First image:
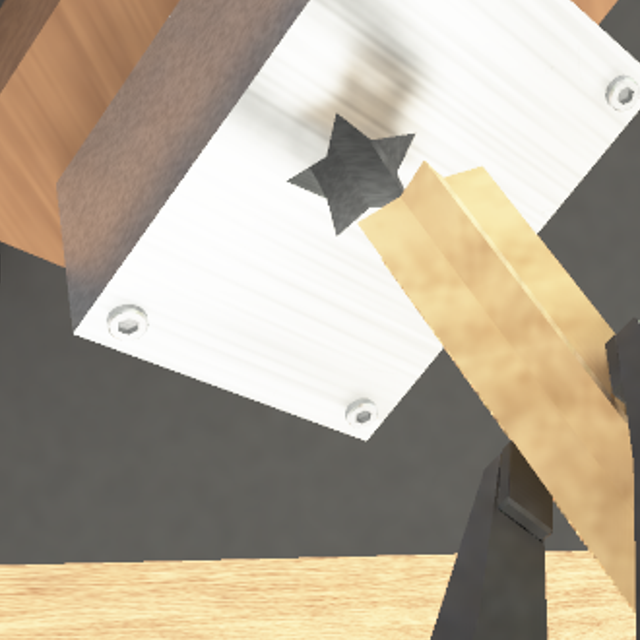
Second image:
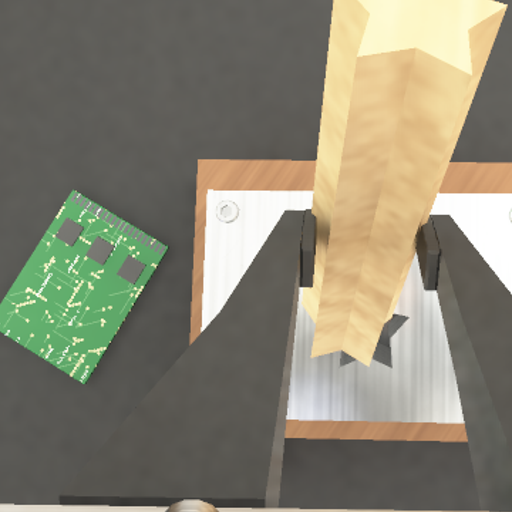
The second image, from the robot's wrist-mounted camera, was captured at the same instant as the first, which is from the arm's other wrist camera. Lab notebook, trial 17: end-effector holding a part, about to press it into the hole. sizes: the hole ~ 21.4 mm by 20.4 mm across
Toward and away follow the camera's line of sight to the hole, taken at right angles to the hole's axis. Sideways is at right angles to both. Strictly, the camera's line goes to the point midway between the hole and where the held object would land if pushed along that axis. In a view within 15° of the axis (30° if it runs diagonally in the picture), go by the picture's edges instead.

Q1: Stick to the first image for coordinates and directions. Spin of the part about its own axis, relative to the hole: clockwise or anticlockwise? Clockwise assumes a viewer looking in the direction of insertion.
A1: clockwise

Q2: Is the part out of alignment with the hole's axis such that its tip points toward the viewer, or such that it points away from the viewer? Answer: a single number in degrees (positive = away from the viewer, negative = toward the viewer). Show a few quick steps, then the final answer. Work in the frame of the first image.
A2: Tip at [420, 207]
30 mm back along its center line: [538, 364]
If it were straight, that would be at [496, 322]
The difference has a component of 76.2 px away from the viewer
At about 5.56 px/mm, that's 76.2 / 5.56 = 13.7 mm
Its back end leans asin(13.7 / 30) = 27° that way, so its tip points toward the viewer
So: -27

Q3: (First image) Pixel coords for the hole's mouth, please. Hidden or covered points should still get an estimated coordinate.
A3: [358, 175]

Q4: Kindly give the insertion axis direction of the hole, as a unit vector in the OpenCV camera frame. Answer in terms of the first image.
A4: [-0.42, -0.57, 0.71]

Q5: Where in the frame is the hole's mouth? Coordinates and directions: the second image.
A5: [366, 330]

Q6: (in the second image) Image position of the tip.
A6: [344, 324]

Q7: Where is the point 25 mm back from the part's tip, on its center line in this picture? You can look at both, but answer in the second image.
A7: [356, 276]

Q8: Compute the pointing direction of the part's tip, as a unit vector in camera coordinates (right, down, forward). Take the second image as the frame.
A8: [-0.11, 0.55, 0.83]

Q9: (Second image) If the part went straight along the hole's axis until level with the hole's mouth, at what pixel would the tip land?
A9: [347, 319]

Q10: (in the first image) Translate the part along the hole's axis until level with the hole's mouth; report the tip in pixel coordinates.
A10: [389, 159]

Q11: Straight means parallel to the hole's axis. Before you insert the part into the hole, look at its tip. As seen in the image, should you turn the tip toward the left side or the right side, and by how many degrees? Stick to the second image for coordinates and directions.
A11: The right side, 8 degrees

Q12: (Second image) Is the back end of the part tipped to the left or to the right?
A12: right

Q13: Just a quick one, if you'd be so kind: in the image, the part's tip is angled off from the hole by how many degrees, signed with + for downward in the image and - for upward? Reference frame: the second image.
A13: +26°

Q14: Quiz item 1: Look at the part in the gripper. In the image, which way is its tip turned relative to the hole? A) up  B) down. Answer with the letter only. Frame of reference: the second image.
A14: B
